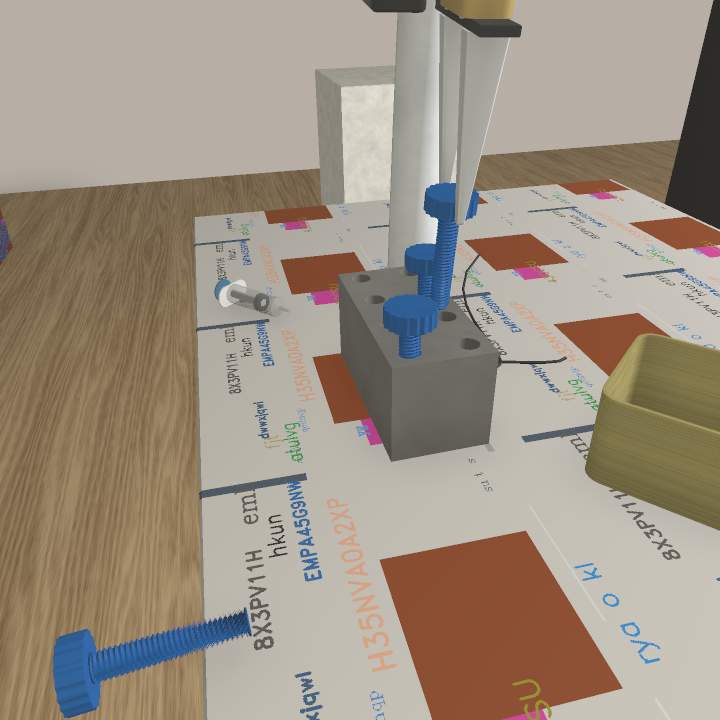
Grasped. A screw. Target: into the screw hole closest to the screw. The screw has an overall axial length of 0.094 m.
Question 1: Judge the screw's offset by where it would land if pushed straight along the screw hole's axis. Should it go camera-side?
Yes.

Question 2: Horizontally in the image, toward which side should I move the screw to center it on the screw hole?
The right.

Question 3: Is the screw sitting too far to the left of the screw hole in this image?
Yes

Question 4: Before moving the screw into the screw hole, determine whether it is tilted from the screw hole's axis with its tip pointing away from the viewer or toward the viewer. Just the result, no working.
away

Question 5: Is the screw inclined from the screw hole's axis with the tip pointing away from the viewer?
yes

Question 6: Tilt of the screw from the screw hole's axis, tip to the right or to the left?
left

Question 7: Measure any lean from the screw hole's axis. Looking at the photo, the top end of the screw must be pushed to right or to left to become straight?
left
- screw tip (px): (438, 305)
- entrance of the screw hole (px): (445, 316)
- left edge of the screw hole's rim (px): (435, 315)
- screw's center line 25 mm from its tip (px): (442, 277)
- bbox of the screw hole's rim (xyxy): [435, 311, 456, 321]
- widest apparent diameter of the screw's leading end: 18 px
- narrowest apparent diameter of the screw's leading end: 9 px
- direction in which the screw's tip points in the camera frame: [-0.02, 0.80, 0.60]
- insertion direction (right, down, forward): [0.02, 0.85, 0.52]
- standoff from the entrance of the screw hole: 6.5 mm
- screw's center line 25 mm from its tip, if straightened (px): (440, 276)
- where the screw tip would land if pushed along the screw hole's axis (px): (438, 312)
